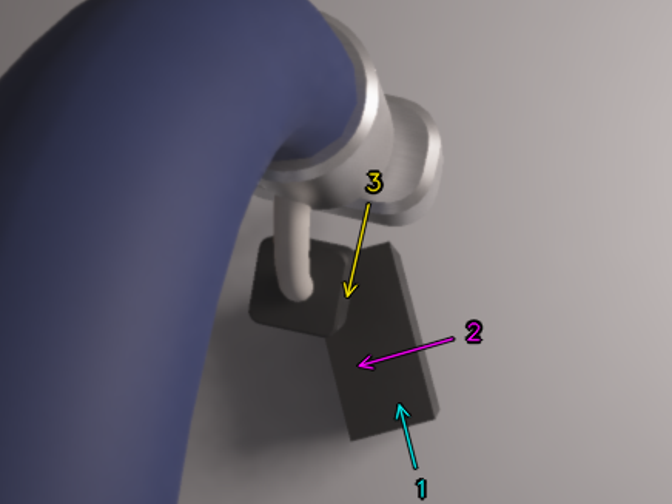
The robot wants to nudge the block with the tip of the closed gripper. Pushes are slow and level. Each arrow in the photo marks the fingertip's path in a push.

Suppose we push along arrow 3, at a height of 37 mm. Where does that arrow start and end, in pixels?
From (368, 204) to (347, 296)

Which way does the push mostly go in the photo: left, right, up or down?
down

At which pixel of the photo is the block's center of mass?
(377, 341)

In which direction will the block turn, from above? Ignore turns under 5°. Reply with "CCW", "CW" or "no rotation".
CCW
